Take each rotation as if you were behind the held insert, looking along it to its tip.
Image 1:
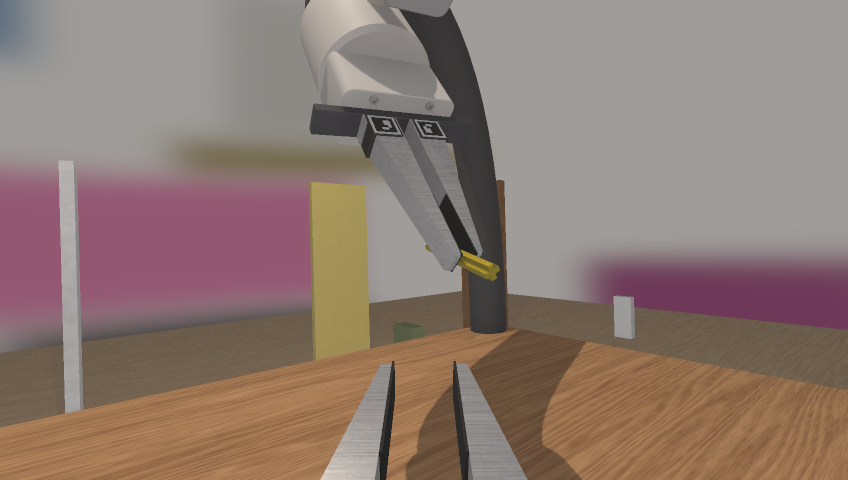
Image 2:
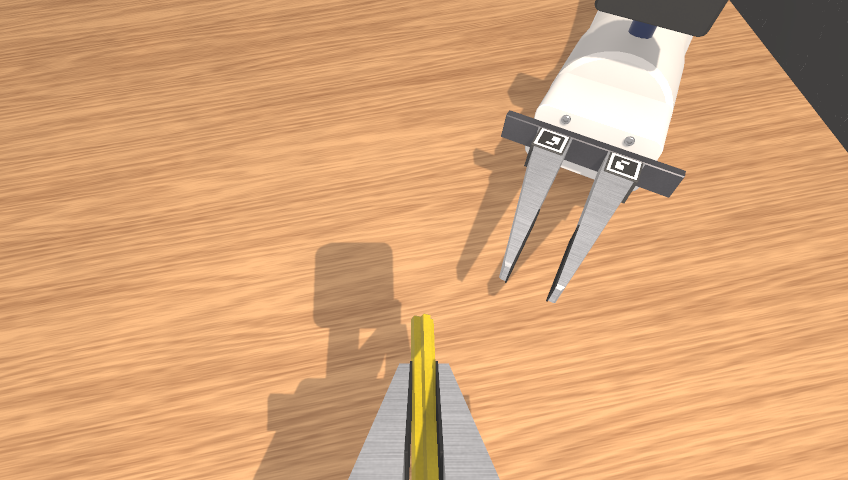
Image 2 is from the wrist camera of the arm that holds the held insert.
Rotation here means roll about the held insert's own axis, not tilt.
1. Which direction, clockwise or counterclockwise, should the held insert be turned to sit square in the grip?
Counterclockwise
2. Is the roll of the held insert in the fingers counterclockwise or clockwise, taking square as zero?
Clockwise
